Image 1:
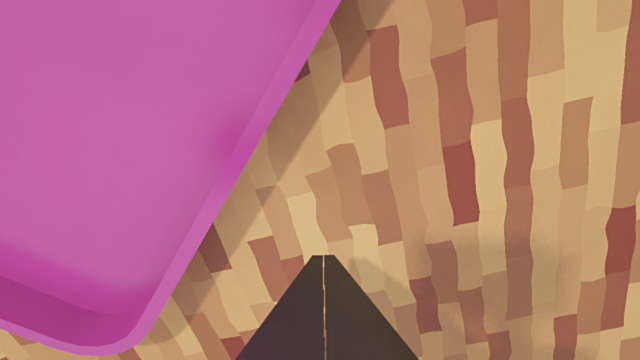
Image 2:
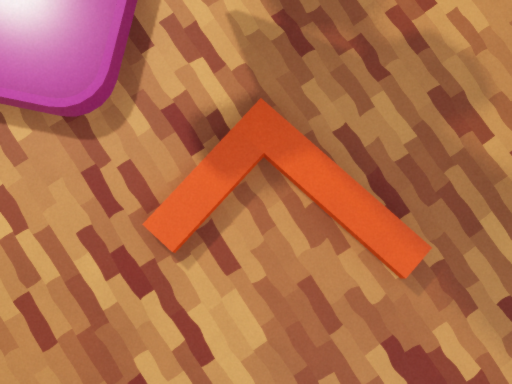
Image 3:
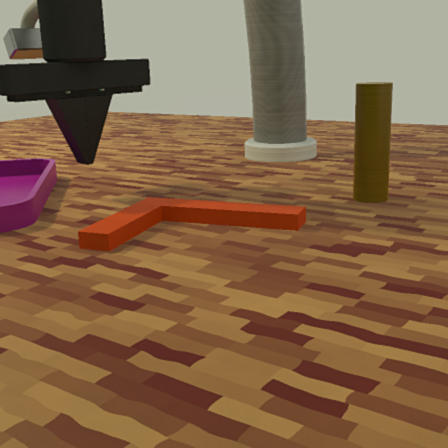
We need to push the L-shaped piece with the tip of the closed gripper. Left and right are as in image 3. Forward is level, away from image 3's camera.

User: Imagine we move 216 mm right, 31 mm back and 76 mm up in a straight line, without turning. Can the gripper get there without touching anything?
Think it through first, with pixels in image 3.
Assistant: Path of the gripper's tip: (85, 163) to (324, 73)
Height above the table: 33 mm to 109 mm
Nothing is in the way.
Answer: Yes.
